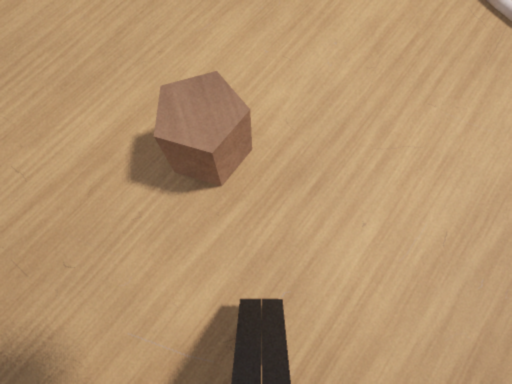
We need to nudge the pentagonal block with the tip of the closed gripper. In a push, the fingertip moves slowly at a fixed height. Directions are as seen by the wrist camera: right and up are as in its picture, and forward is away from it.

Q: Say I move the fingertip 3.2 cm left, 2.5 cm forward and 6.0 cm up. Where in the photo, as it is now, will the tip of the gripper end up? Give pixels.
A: (188, 157)

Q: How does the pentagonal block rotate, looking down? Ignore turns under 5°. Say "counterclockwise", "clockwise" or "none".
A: clockwise
